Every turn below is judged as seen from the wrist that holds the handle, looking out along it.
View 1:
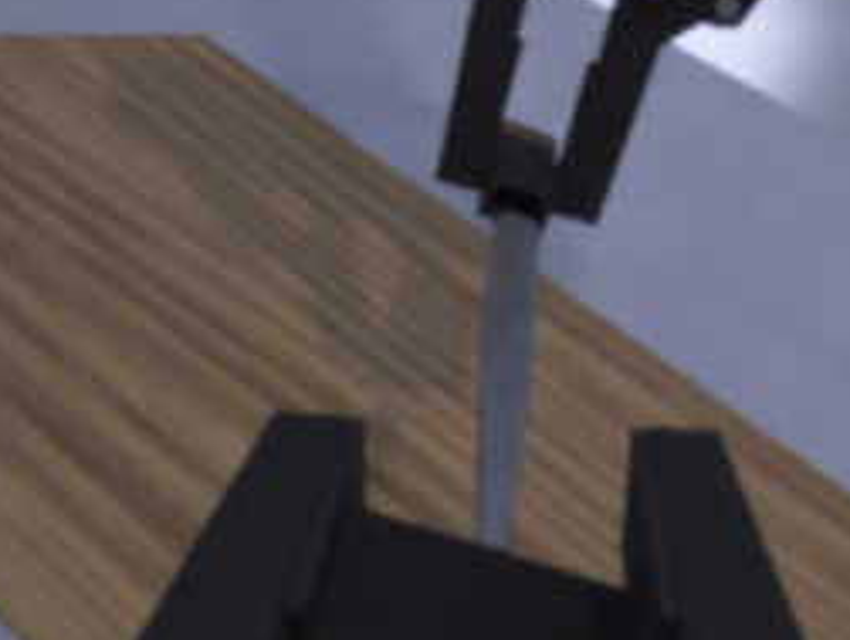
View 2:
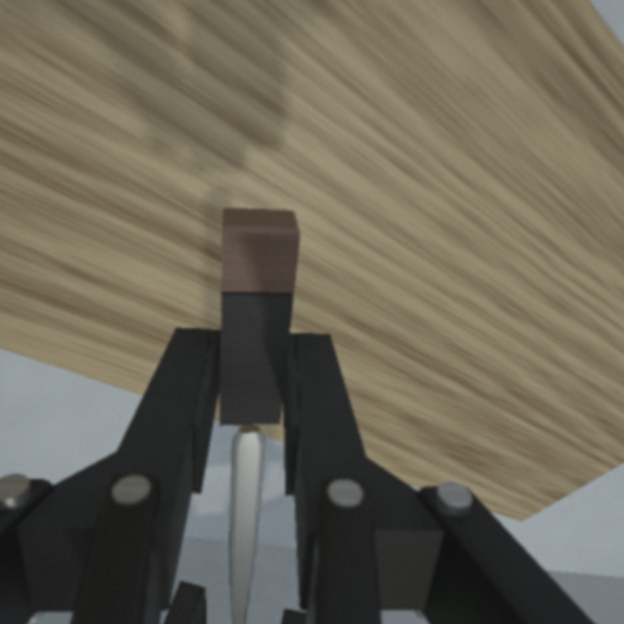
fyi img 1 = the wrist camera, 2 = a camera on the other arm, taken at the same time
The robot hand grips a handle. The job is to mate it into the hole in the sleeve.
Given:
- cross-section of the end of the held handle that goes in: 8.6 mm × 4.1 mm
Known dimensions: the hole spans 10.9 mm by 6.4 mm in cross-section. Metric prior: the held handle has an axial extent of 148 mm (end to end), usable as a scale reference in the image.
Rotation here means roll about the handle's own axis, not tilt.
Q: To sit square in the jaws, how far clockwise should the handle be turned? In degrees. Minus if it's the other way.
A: -18
